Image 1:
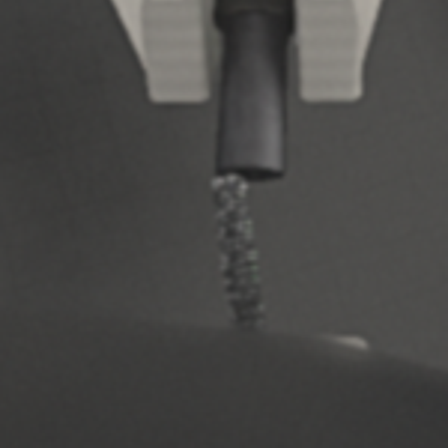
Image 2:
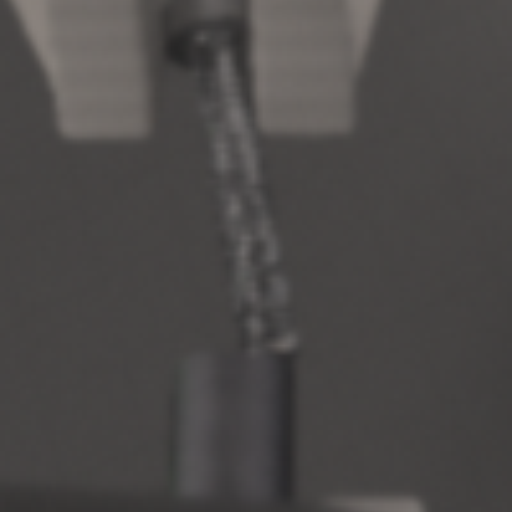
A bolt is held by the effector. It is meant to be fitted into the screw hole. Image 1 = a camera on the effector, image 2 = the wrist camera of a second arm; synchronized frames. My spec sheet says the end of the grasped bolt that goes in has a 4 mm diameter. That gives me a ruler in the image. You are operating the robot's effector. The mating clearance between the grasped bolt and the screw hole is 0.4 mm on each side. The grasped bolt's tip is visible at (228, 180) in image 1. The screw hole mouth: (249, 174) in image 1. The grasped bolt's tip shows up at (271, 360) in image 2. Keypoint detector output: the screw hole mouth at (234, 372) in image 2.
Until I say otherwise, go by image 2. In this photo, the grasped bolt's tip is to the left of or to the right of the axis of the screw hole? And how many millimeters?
right, 2.4 mm
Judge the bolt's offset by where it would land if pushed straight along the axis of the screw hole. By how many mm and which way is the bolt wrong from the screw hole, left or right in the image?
2.4 mm right
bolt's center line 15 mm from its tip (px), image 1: (246, 315)
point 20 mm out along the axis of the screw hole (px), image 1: (240, 358)
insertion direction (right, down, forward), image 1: [0.01, -0.92, 0.40]
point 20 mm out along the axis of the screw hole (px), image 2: (243, 106)
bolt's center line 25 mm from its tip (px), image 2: (215, 42)
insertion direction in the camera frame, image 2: [0.01, 0.83, -0.56]
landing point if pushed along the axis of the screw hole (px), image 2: (271, 372)
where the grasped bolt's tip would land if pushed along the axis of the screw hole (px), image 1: (228, 173)
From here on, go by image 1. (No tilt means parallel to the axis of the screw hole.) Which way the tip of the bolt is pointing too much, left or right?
It points too much to the left.
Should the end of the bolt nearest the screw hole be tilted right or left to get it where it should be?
right
